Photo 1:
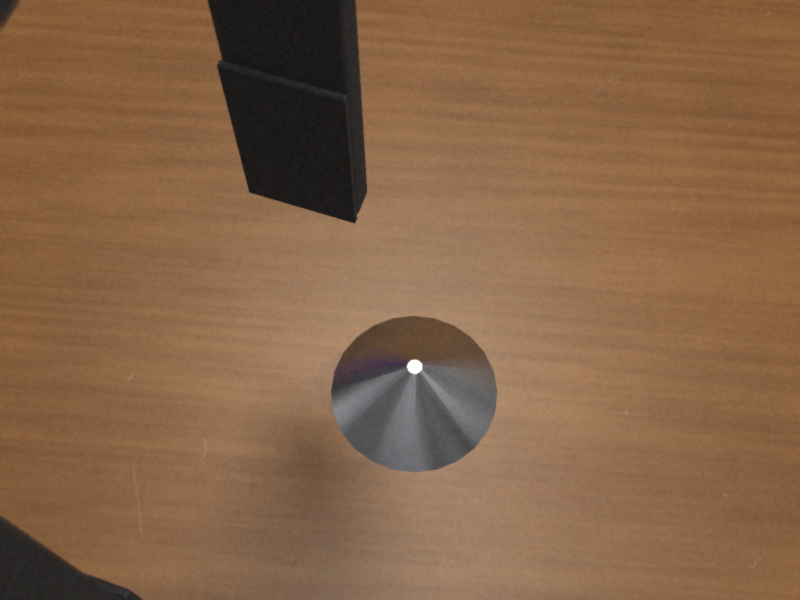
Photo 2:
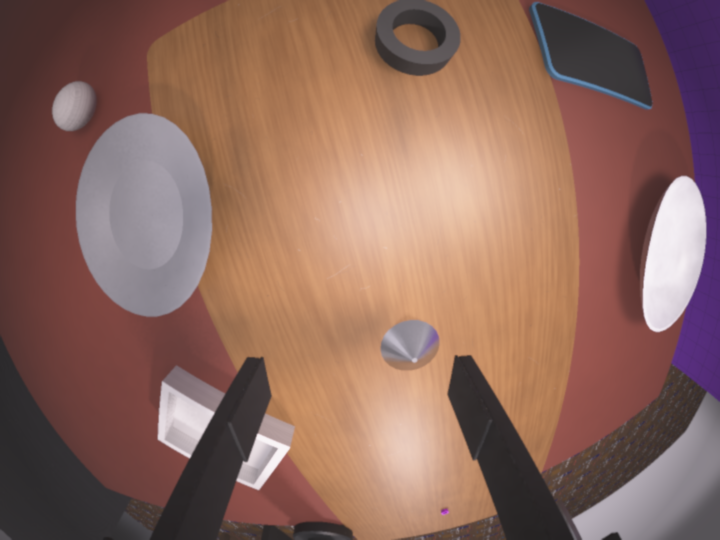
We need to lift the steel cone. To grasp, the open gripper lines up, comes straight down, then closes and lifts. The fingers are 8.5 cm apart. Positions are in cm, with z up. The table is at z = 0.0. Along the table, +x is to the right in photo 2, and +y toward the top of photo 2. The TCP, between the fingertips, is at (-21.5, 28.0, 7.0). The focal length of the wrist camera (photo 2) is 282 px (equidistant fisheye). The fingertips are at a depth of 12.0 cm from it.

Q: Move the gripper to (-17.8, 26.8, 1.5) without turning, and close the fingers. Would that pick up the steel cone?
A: No

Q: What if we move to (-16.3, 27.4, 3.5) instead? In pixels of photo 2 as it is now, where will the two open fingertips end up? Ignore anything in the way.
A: (375, 350) and (508, 341)

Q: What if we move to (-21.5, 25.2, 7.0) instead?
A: (277, 417) and (441, 416)

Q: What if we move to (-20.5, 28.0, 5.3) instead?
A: (295, 358) and (459, 354)

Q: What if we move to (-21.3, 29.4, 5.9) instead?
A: (273, 339) and (452, 337)

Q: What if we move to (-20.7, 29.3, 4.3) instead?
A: (292, 327) and (453, 325)

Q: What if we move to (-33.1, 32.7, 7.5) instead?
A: (77, 280) and (183, 282)

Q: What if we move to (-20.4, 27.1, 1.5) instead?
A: (310, 335) and (441, 333)

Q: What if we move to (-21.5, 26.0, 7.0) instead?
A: (274, 407) and (444, 405)
